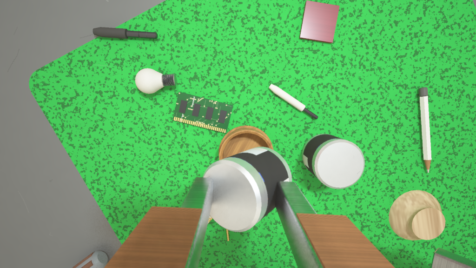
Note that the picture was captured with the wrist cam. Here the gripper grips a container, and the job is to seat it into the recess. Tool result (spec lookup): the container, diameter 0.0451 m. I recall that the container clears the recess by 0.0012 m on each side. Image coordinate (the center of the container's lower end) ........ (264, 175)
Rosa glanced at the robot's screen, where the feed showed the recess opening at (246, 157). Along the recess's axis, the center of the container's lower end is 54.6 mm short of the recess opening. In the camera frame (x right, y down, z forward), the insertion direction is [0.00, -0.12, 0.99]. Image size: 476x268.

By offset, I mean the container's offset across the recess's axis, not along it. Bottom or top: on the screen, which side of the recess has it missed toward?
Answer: bottom

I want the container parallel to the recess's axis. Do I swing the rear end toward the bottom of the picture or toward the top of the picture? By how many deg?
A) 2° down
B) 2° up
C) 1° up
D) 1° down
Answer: B

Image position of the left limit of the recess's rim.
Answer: (222, 157)

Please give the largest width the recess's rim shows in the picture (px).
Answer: 49 px

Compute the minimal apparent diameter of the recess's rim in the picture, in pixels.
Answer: 48 px

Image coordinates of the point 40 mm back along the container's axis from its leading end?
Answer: (235, 192)

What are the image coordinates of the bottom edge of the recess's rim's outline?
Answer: (246, 181)

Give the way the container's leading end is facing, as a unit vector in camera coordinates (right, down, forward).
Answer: [0.56, -0.14, 0.82]

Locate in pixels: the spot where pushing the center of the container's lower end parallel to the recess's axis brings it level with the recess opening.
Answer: (258, 159)

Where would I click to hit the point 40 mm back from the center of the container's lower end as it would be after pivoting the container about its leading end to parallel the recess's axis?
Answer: (272, 194)
